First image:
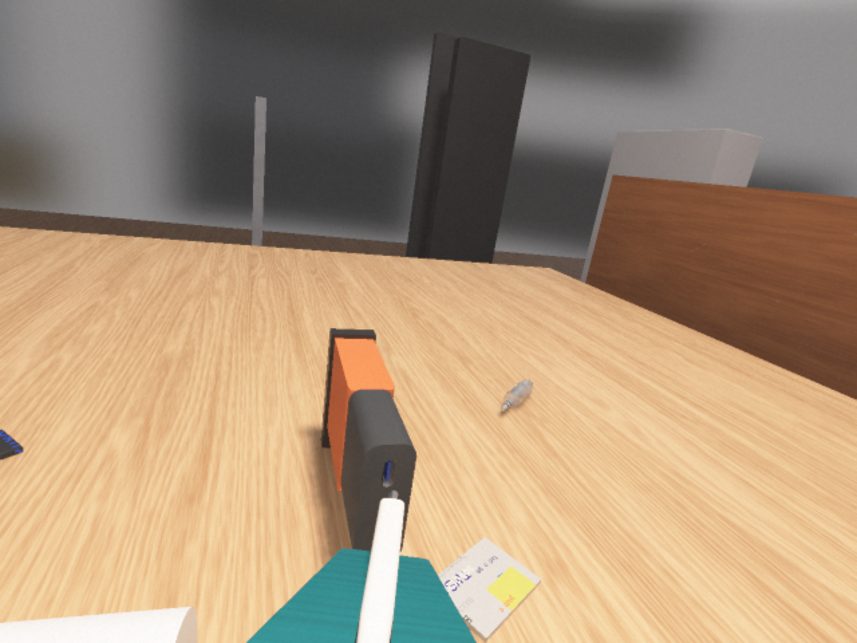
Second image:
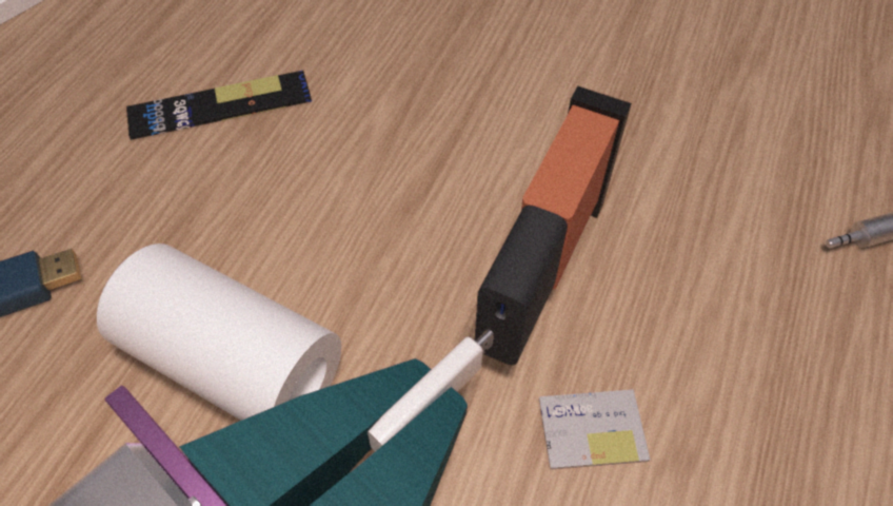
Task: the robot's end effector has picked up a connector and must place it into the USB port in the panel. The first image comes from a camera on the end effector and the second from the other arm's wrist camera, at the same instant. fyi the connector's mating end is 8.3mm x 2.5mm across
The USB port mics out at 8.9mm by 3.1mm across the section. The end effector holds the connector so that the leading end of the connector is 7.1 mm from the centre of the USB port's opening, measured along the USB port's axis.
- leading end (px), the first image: [392, 502]
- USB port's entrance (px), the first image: [388, 473]
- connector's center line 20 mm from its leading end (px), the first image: [384, 559]
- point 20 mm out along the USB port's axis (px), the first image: [405, 524]
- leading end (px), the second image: [490, 337]
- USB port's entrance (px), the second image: [500, 311]
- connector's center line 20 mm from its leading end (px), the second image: [443, 382]
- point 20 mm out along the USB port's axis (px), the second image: [472, 367]
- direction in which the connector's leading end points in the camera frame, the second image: [0.69, -0.59, 0.42]
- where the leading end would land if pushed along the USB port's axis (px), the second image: [500, 317]
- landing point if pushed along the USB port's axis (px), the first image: [387, 485]

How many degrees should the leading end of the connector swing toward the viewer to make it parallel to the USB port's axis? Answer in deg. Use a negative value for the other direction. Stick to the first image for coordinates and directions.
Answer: 8

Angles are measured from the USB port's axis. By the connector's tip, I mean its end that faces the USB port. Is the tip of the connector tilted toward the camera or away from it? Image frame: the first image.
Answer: away

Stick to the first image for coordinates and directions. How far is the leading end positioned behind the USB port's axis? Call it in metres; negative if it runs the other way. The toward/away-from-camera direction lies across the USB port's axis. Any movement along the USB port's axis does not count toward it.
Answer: 0.0039

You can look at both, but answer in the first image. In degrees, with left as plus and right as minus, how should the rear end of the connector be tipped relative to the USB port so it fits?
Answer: -16°
